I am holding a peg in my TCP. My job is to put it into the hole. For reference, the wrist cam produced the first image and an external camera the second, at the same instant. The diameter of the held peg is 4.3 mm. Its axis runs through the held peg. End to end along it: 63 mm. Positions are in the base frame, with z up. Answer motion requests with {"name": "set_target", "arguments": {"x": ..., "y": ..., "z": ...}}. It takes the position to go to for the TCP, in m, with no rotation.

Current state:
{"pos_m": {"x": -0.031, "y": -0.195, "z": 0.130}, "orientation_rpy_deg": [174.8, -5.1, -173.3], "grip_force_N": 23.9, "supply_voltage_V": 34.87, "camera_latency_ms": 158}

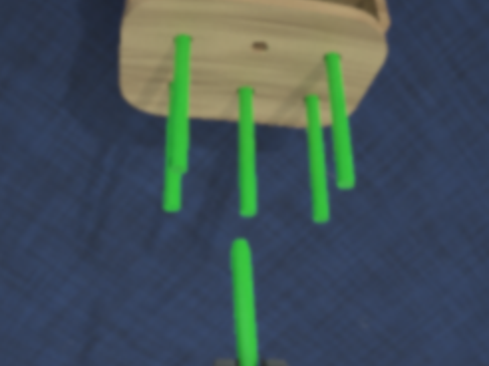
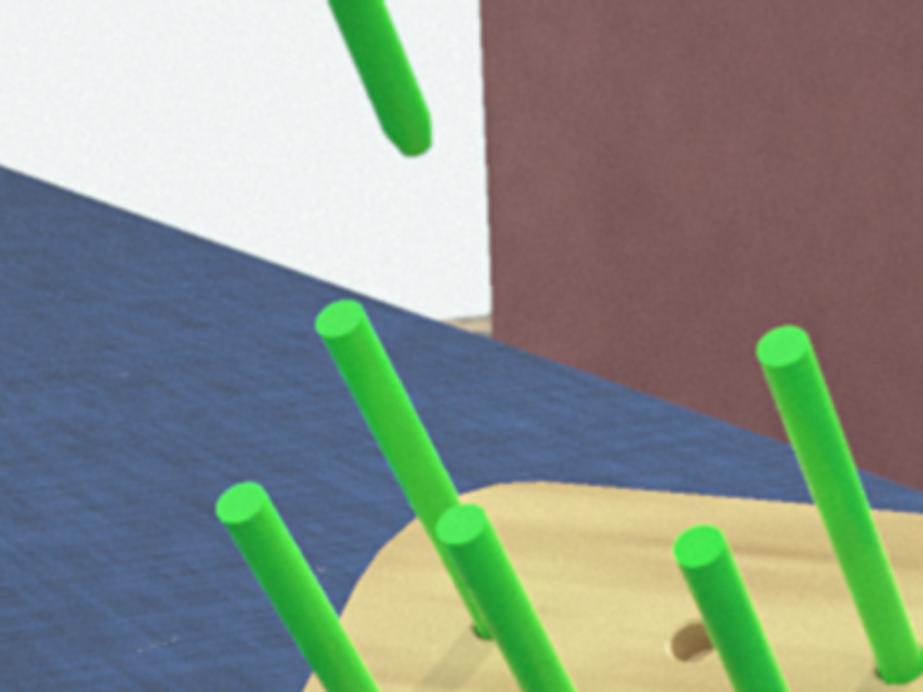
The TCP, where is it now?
{"x": -0.031, "y": -0.195, "z": 0.130}
